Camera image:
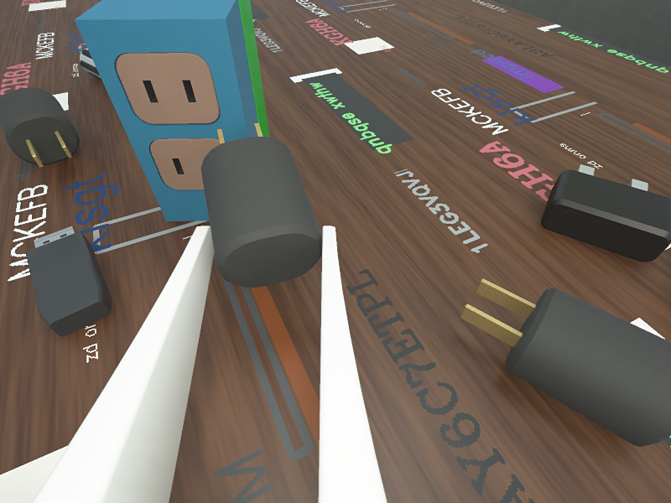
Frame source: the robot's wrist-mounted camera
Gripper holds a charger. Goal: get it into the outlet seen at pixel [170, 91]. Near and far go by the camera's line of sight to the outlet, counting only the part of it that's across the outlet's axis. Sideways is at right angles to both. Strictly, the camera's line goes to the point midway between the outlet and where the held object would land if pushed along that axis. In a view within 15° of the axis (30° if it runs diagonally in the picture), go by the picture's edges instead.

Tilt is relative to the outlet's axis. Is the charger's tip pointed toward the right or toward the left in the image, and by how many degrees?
Toward the left, 18°
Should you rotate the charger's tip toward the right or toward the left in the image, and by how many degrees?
Toward the right, 18°
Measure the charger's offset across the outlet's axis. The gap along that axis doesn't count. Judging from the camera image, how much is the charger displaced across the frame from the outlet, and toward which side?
24.7 mm toward the right
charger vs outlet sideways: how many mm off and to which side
24.7 mm, right
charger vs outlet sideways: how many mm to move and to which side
24.7 mm, left
